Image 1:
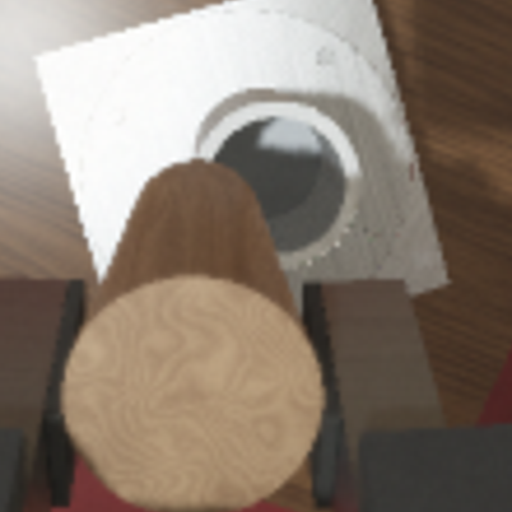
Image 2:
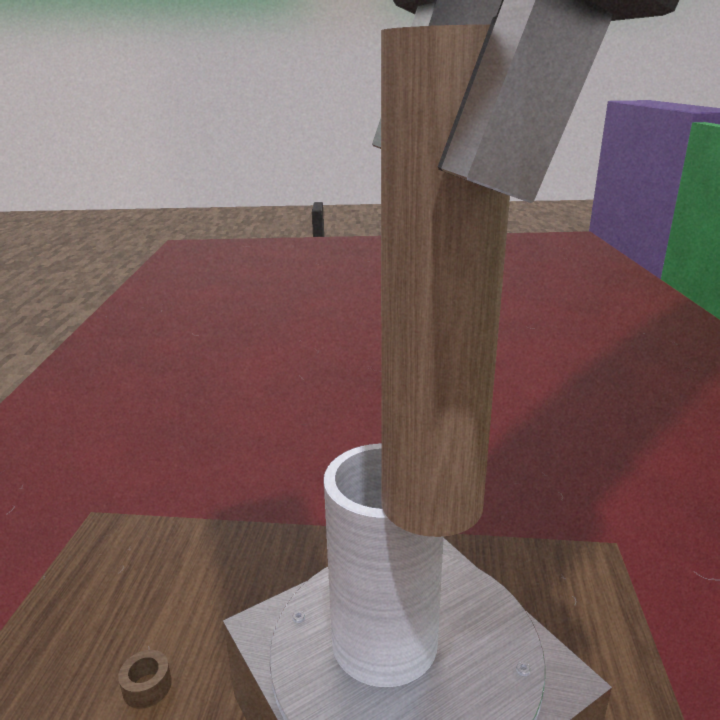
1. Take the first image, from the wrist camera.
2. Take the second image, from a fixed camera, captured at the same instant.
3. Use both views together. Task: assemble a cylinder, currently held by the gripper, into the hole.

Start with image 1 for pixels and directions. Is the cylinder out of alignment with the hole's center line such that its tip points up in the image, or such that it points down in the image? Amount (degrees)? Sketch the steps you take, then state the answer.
Tip at [196, 223]
50 mm back along its center line: [195, 268]
If it were straight, that would be at [195, 268]
The difference has a component of 0.0 px up in the image
At about 5.24 px/mm, that's 0.0 / 5.24 = 0.0 mm
Its back end leans asin(0.0 / 50) = 0° that way
Final answer: 0°
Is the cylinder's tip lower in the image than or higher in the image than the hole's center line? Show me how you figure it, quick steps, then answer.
Tip at [196, 223], hole at [276, 186]
Gap along the axis ≈ 1.6 mm
Pushed straight in, it lands at [196, 222]
Its miss has a component of 36.1 px down in the image
Scale that way ≈ 4.24 px/mm
Offset = 36.1 / 4.24 = 8.5 mm
Final answer: Lower
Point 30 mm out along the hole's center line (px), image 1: [286, 205]
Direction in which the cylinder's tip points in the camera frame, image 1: [0.01, 0.04, 1.00]
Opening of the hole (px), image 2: [384, 476]
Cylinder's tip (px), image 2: [431, 502]
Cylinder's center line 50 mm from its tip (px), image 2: [438, 351]
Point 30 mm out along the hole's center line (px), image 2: [385, 395]
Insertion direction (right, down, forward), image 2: [0.02, 0.90, 0.43]
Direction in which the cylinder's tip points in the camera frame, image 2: [0.02, 0.90, 0.43]
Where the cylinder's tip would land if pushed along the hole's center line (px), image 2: [431, 506]
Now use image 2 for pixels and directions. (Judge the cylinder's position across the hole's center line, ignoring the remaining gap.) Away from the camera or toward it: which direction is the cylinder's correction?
Away from the camera.
